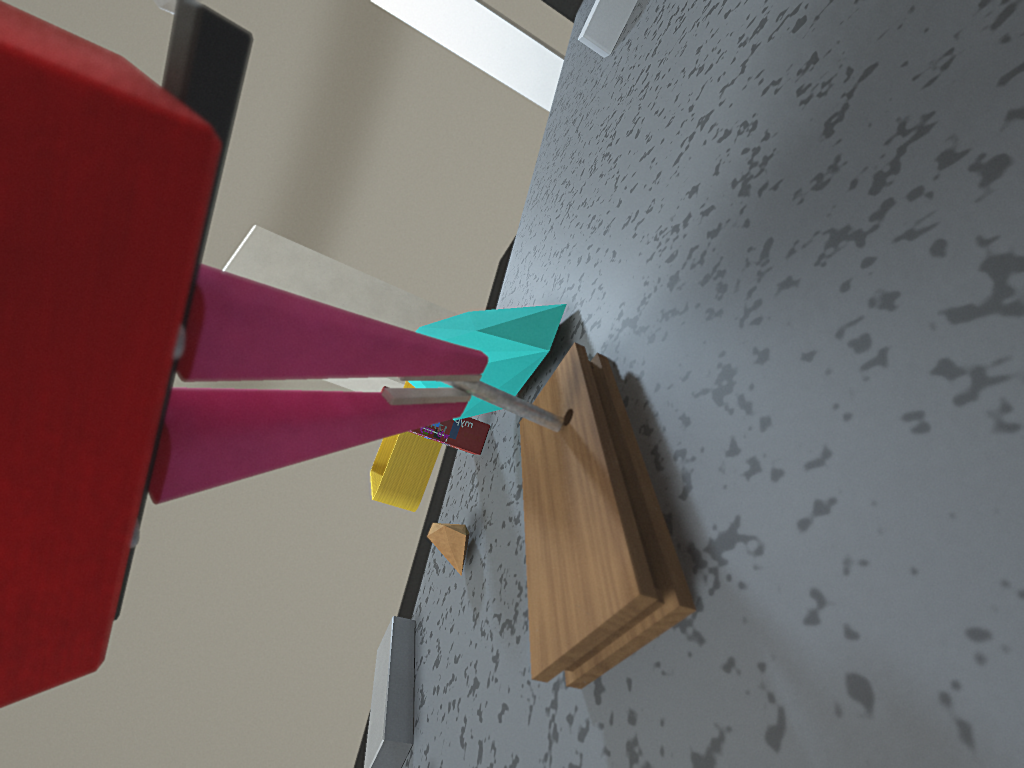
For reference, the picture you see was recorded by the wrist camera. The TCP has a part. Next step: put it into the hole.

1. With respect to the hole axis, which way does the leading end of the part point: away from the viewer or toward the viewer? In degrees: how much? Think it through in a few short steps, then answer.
If it were straight, the part would be seen about 66° from end-on
It's seen about 71° from end-on
Its tail end leans 71 - 66 = 5° away from the viewer, so its leading end points toward the viewer
Answer: Toward, 5°
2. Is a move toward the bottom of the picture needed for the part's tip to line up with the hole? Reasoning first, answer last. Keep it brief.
Leading end at (560, 425), hole at (568, 417)
Gap along the axis ≈ 1.3 mm
Pushed straight in, it lands at (563, 426)
Its miss has a component of 10.3 px toward the bottom of the picture
Scale that way ≈ 3.12 px/mm
Offset = 10.3 / 3.12 = 3.3 mm
Answer: No
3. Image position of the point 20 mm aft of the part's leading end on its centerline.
(504, 400)
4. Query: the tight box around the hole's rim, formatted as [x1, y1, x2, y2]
[563, 408, 573, 425]
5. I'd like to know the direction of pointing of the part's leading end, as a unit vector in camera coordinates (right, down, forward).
[0.89, 0.40, 0.20]
